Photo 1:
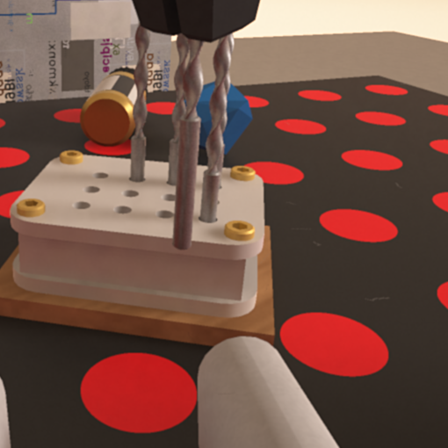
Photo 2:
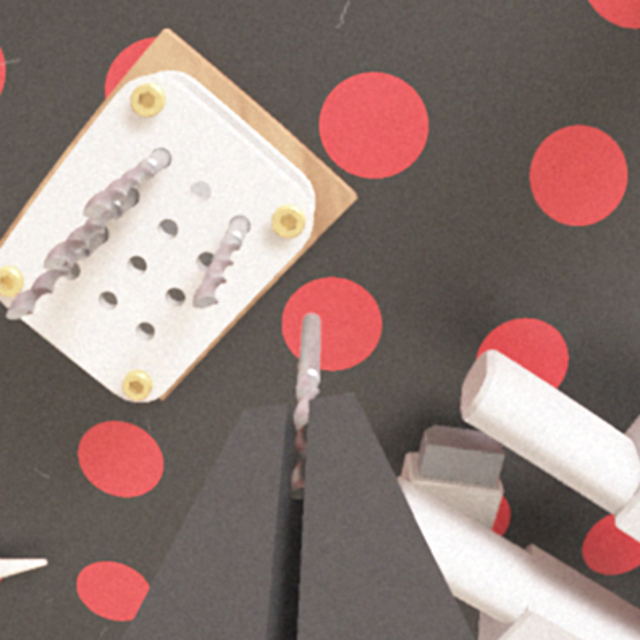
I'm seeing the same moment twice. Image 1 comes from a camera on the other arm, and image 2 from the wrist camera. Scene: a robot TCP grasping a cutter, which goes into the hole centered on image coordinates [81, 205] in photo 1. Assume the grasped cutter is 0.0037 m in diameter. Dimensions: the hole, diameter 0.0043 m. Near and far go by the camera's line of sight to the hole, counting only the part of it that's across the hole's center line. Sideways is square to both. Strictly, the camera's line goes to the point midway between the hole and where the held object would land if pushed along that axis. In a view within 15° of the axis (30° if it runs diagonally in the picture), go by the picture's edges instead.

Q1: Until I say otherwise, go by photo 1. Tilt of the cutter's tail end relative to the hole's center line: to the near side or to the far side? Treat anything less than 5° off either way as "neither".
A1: neither

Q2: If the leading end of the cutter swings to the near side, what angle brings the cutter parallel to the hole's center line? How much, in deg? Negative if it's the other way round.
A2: 1

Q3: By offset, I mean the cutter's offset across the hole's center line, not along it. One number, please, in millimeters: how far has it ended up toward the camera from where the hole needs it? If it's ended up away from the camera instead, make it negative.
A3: +26.6 mm

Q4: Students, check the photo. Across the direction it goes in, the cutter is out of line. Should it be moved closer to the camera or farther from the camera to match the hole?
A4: Farther

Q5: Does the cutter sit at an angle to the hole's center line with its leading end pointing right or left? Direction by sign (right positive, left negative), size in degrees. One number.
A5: 0

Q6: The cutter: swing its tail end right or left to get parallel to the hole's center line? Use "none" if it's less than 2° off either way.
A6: none

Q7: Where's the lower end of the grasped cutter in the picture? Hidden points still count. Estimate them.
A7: (181, 246)

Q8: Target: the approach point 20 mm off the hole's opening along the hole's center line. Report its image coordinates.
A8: (81, 124)

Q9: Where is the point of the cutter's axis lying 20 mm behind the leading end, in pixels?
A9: (188, 149)

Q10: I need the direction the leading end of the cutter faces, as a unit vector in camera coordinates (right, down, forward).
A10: [-0.02, 0.92, 0.40]

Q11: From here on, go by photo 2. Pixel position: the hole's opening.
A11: (145, 331)

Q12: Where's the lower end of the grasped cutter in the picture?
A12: (311, 321)

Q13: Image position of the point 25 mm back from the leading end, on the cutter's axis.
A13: (308, 377)

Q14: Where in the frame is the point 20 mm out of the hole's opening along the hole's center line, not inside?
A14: (121, 372)

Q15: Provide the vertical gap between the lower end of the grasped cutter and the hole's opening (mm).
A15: 4.0 mm

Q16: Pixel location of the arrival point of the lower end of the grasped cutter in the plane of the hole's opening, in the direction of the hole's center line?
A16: (312, 313)

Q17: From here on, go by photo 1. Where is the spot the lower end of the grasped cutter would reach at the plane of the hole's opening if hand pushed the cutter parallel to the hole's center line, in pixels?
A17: (180, 264)
